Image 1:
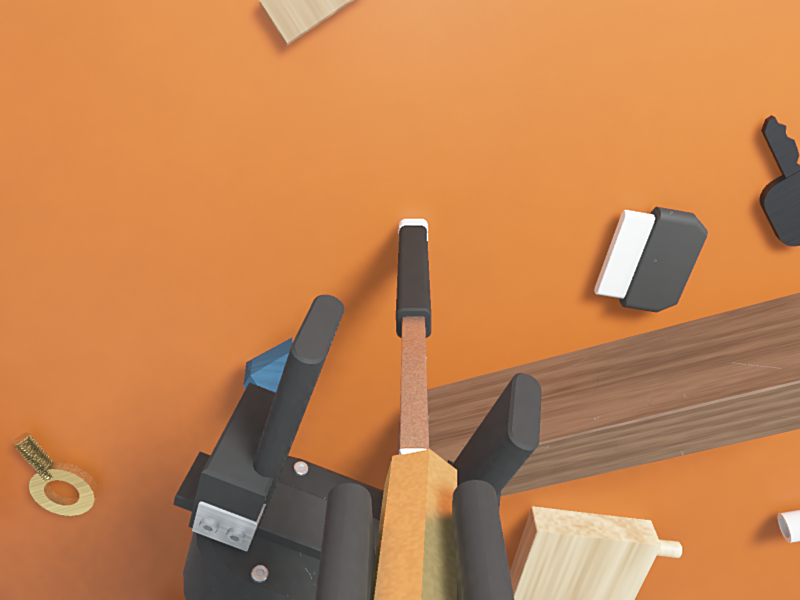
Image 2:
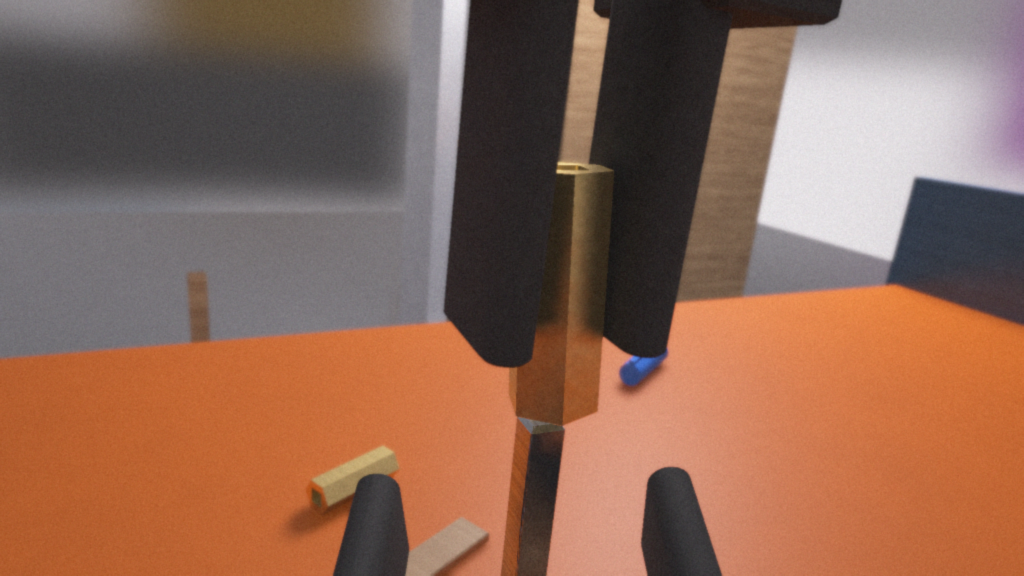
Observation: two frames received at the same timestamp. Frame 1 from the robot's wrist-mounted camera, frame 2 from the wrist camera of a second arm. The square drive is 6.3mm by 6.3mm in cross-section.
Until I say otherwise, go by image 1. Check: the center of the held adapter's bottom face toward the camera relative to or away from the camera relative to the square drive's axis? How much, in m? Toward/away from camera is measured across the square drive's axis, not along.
Away, 0.001 m

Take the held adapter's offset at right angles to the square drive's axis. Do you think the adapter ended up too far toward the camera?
No

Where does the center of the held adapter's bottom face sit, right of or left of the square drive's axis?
Right

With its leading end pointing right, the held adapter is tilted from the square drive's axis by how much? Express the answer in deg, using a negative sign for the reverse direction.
3

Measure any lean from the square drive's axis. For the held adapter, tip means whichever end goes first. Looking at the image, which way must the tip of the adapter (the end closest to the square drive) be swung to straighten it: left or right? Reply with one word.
left

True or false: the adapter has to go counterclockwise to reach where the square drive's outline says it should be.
True.

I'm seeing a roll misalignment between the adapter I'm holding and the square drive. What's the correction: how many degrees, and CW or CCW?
14° CCW

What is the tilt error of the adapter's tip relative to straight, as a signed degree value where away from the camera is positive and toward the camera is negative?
+2°

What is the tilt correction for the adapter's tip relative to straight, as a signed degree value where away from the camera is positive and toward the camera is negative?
-2°
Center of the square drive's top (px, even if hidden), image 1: (414, 463)
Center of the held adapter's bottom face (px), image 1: (420, 476)
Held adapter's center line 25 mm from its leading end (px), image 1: (413, 578)
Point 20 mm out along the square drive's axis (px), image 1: (414, 541)
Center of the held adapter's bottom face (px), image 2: (551, 404)
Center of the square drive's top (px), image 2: (541, 417)
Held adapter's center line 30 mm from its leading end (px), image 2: (560, 224)
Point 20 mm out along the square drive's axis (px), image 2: (554, 304)
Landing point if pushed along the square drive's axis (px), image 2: (550, 419)
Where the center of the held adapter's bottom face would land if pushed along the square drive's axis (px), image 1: (420, 466)
